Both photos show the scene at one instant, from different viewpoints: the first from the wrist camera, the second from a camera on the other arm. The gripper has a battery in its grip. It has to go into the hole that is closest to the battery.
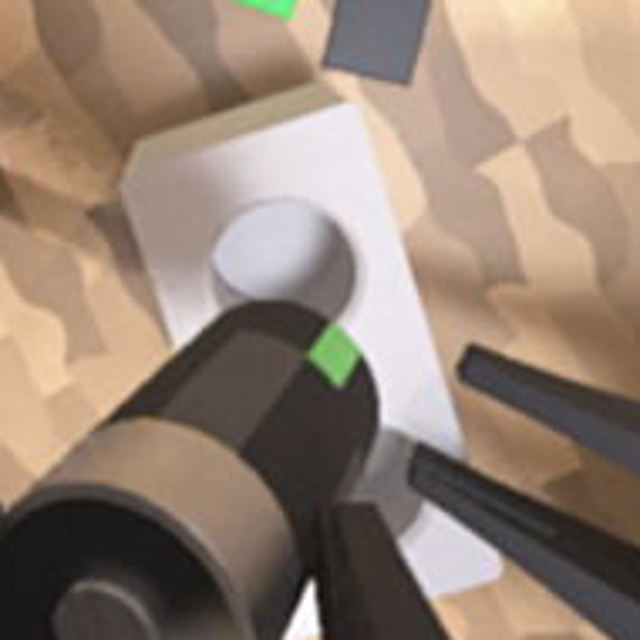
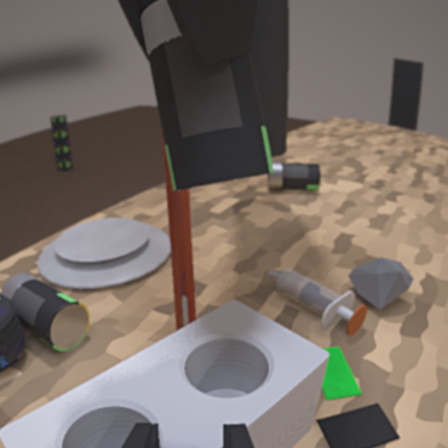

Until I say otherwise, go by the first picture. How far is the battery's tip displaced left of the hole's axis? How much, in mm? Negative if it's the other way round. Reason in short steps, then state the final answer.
Leading end at (279, 396), hole at (284, 276)
Gap along the axis ≈ 72.7 mm
Pushed straight in, it lands at (255, 267)
Its miss has a component of 25.7 px left
Scale that way ≈ 4.29 px/mm
Offset = 25.7 / 4.29 = 6.0 mm
So: 6.0
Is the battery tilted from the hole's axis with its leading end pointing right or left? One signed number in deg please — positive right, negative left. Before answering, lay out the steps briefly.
Leading end at (279, 396)
50 mm back along its center line: (152, 571)
If it were straight, that would be at (314, 583)
The difference has a component of 158.0 px left
At about 8.82 px/mm, that's 158.0 / 8.82 = 17.9 mm
Its tail end leans asin(17.9 / 50) = 21° that way, so its leading end points right
So: 21
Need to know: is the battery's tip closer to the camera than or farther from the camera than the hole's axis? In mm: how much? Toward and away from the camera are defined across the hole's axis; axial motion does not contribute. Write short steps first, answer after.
The first picture: leading end at (279, 396), hole at (284, 276)
The second picture: leading end at (223, 182), hole at (226, 362)
Let g be the gap along the axis, d the offset away from the first picture's camera, and s the offset to the right in the first picture
s ≈ -6.0 mm
In the first picture it looks 18.3 mm out along the axis: 0.3 g + 0.95 d + 0.04 s = 18.3
In the second picture it looks 57.1 mm out along the axis: 0.72 g - 0.44 d - 0.54 s = 57.1
Solving: g = 72.7 mm, d = -3.4 mm
So: 3.4 mm closer
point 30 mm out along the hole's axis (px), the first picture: (296, 320)
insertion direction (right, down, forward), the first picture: [0.00, -0.16, 0.99]
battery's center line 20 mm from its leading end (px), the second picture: (212, 122)
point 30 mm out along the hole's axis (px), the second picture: (227, 302)
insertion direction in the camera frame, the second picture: [0.02, 0.84, 0.54]
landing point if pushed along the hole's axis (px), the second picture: (224, 351)
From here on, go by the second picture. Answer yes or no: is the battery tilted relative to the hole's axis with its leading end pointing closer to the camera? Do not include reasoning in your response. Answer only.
yes
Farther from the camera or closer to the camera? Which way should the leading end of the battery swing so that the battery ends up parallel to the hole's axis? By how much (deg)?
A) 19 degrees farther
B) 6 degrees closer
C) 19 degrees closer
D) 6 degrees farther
A
